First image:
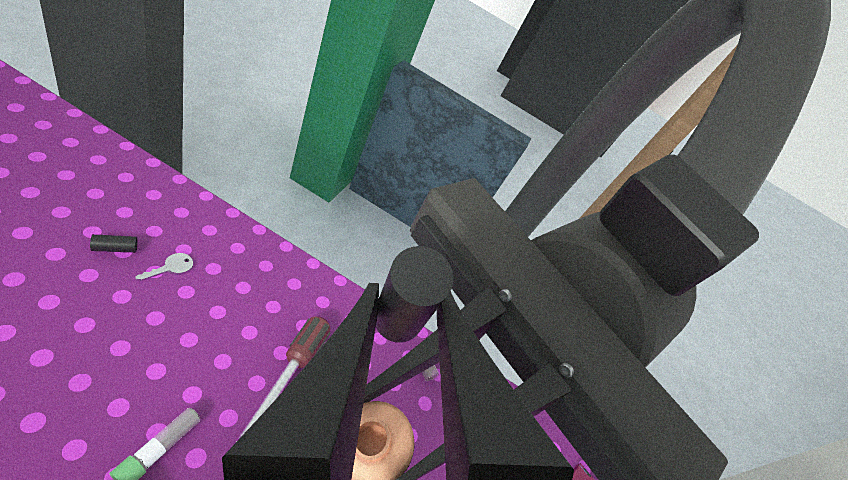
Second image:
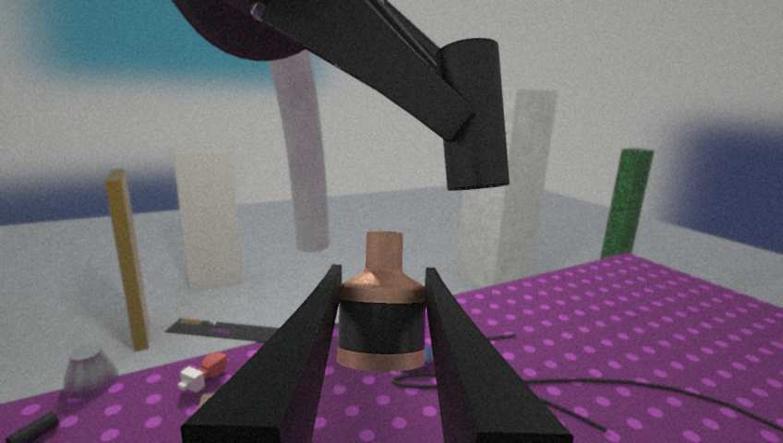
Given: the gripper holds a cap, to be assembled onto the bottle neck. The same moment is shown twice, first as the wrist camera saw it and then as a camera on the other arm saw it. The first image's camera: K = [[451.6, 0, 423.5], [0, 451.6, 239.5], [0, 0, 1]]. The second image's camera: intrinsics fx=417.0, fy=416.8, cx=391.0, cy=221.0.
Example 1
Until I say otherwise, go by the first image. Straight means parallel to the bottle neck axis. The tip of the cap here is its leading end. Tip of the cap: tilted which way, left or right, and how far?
10° to the left
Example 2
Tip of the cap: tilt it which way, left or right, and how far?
10° to the right
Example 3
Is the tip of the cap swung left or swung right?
It's swung left.
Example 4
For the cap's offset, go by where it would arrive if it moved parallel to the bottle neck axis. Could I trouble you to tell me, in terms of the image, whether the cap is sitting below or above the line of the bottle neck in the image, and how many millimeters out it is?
Above, 29.8 mm
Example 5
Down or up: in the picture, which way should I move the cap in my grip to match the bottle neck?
down
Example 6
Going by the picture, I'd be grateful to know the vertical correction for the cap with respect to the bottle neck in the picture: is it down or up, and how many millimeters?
Down, 29.8 mm
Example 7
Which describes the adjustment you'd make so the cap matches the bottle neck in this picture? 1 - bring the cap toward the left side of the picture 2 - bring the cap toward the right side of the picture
1
